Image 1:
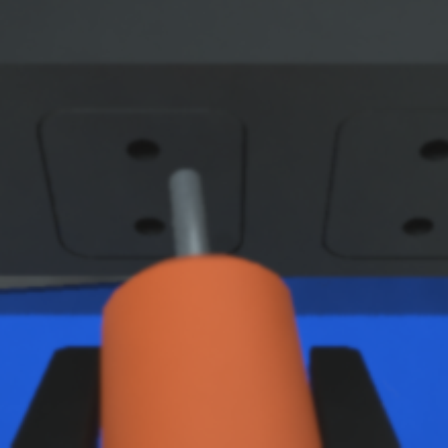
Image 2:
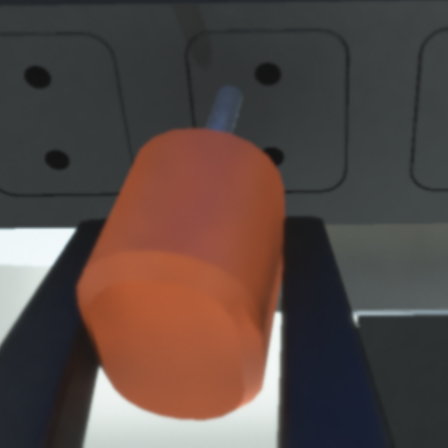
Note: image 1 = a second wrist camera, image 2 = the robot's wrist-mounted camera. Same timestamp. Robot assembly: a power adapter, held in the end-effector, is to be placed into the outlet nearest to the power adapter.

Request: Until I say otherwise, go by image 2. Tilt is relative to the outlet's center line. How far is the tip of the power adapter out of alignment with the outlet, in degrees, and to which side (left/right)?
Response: 5.6 degrees, right

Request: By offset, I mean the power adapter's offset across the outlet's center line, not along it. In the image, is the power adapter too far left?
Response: Yes

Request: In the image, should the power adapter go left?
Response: No

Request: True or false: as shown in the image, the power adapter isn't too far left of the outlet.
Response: False

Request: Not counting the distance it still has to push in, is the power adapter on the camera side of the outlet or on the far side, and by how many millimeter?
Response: On the far side, 1.1 mm.

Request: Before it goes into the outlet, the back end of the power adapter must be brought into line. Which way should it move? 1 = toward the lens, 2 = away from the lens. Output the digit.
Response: 1

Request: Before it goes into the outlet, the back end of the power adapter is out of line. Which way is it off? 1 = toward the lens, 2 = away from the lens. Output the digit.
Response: 2

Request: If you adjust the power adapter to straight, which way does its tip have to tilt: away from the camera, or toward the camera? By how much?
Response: Away from the camera, 5.6 degrees
